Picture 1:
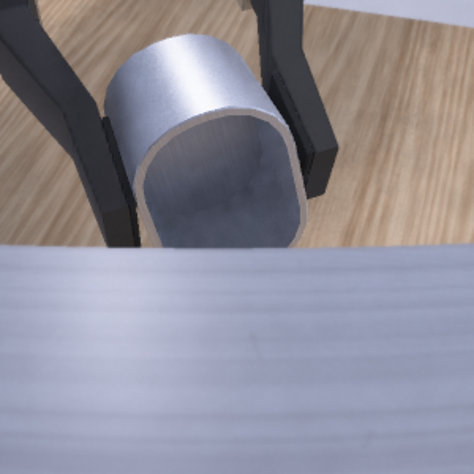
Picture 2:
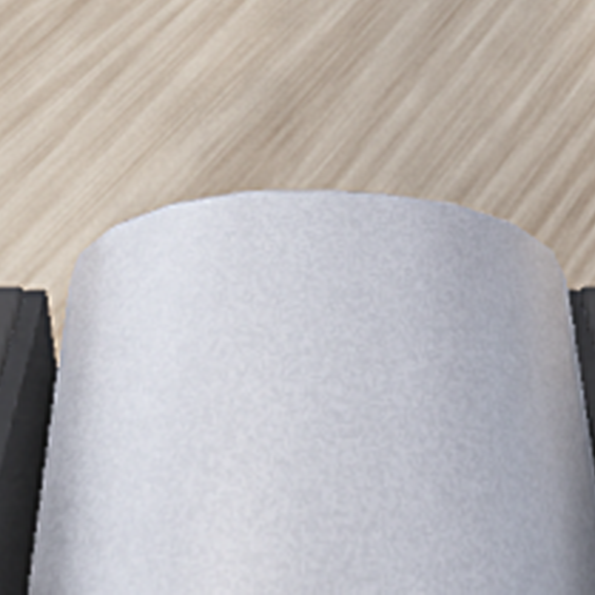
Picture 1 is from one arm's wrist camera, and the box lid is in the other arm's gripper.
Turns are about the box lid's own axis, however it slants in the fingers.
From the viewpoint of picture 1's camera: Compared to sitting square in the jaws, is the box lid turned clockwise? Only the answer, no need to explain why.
no

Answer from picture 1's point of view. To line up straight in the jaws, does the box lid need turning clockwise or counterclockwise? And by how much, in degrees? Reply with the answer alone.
clockwise, 7 deg

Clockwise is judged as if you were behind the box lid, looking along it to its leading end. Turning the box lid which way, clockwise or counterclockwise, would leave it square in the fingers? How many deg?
counterclockwise, 7 deg

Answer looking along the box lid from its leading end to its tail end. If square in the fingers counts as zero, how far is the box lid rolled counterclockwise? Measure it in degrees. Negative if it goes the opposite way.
7
